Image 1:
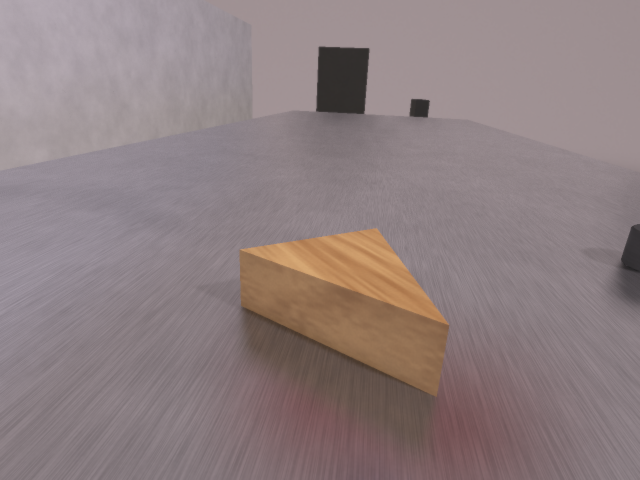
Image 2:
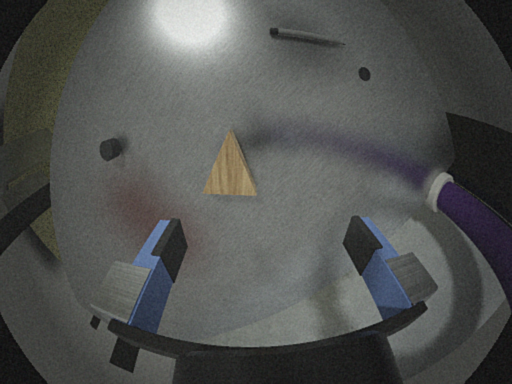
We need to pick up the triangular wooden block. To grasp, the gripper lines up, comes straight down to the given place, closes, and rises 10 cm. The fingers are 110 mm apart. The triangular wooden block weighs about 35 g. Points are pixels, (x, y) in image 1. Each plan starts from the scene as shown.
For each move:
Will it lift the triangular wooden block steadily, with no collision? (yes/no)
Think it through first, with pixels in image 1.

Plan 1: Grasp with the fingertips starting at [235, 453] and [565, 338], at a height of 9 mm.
Way in: clear.
The fingers overlap it by 15 mm from their tips.
Width at the pads: 6 mm
Once gripped, the pads press on it about 25° from head-on.
Weight: about 35 g
Center of mass: [345, 288], 45 mm horizontally from the middle of where it's gripped
The pads can hold that.
Answer: yes

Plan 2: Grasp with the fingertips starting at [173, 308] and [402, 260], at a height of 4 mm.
Way in: clear.
The fingers overlap it by 20 mm from their tips.
Width at the pads: 64 mm
Once gripped, the pads press on it head-on.
Weight: about 35 g
Center of mass: [345, 288], 23 mm horizontally from the middle of where it's gripped
The pads can hold that.
Answer: yes
